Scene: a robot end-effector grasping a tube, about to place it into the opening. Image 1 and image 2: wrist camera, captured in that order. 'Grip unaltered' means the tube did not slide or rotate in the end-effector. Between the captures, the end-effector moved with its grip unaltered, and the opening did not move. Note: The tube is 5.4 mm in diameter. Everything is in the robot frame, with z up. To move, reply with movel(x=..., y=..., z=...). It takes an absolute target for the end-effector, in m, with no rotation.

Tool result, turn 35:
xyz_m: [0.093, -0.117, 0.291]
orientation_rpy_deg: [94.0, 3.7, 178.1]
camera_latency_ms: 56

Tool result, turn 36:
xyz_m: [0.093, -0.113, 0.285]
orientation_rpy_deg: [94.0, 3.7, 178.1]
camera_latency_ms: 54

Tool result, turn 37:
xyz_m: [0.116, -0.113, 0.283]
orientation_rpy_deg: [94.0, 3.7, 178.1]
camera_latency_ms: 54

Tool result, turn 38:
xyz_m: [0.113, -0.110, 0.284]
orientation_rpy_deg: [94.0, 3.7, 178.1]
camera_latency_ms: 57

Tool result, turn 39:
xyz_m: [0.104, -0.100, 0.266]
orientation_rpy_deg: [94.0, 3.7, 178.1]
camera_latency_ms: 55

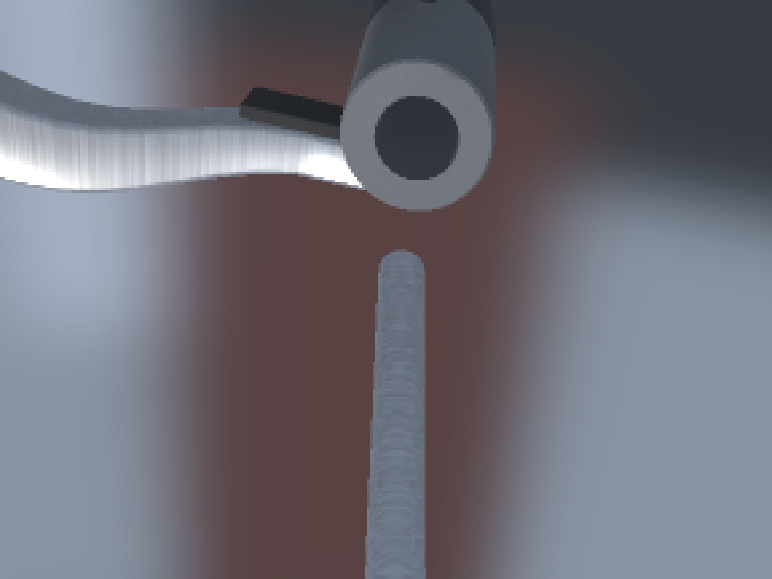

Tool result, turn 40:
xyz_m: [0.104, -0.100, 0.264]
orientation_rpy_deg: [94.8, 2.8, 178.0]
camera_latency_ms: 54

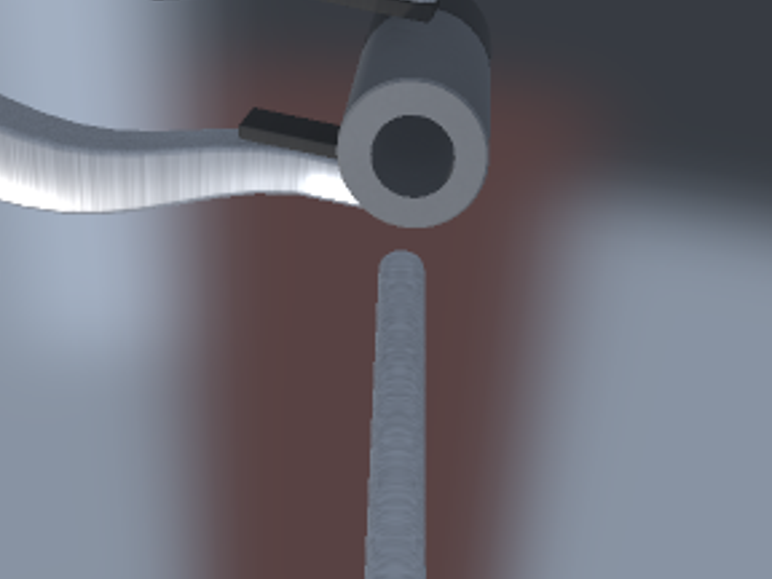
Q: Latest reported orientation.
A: [94.8, 2.8, 178.0]
